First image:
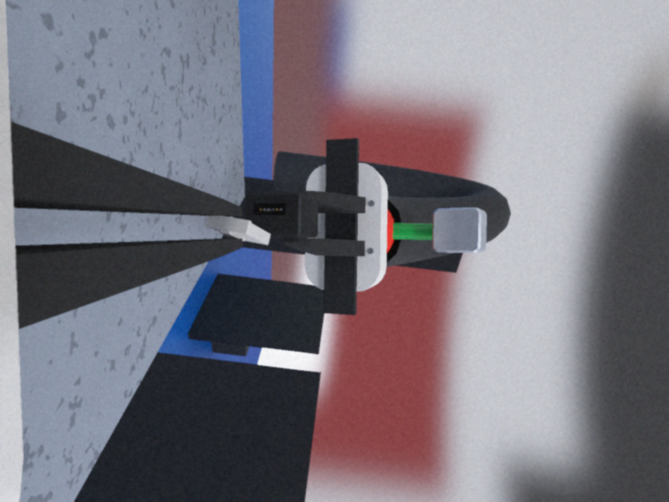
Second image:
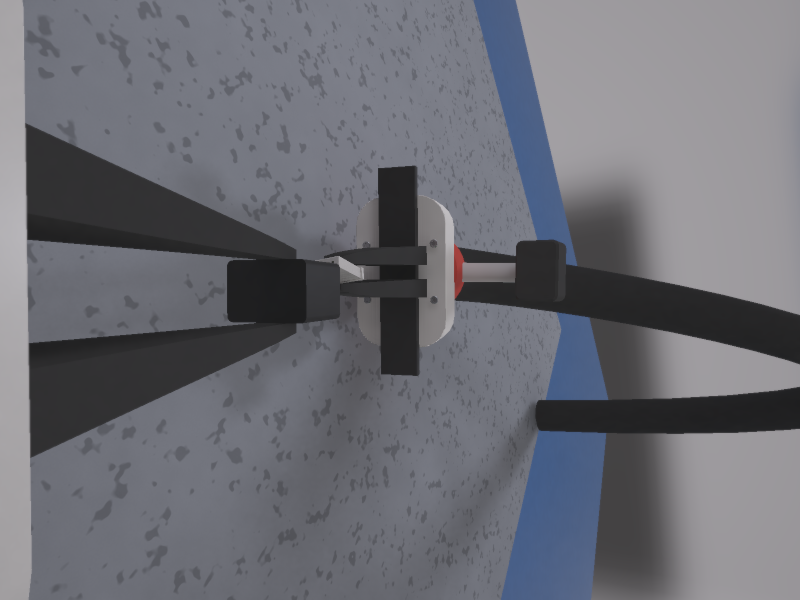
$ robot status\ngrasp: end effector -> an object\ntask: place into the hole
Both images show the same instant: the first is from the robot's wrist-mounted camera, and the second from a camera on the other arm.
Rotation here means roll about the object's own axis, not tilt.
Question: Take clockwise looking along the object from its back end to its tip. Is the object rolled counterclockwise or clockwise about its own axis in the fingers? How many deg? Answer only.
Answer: 9.3 degrees clockwise
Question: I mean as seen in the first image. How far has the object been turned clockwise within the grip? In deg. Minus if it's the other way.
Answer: +9.3
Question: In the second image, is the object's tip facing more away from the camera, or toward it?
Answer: Toward
